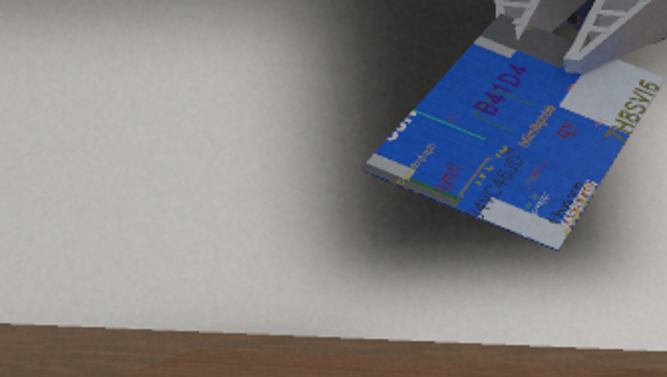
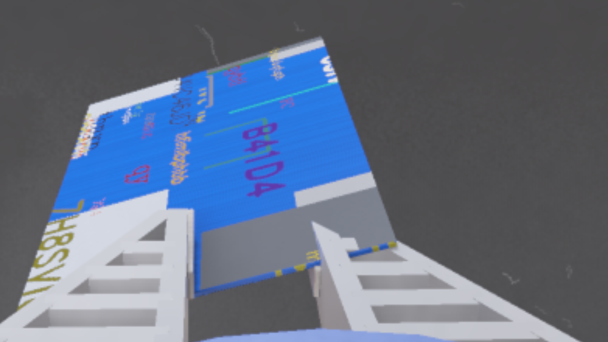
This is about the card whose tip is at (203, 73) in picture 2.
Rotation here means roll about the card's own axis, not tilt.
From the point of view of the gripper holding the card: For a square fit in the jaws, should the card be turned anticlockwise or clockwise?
clockwise
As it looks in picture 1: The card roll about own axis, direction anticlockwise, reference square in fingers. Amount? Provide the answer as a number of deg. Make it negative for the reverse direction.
-17
